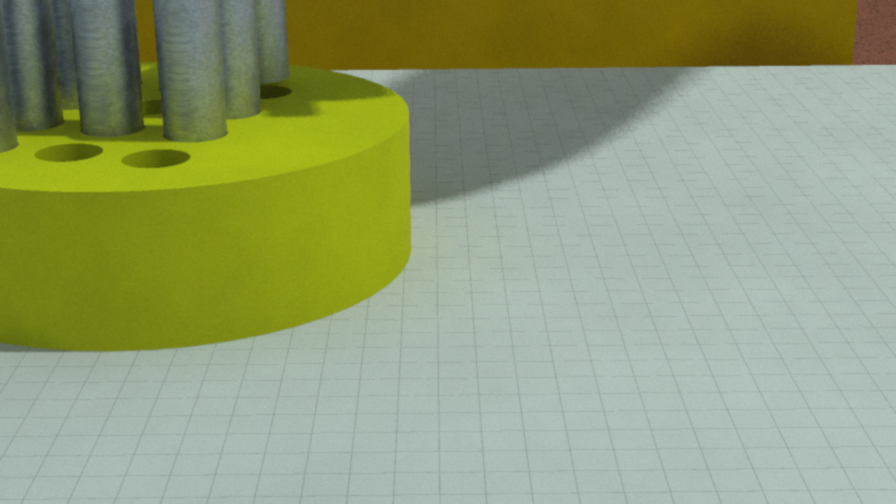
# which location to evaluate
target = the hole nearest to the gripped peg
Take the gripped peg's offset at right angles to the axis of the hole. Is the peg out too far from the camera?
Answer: Yes
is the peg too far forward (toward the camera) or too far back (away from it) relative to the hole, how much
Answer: too far back, 5 mm
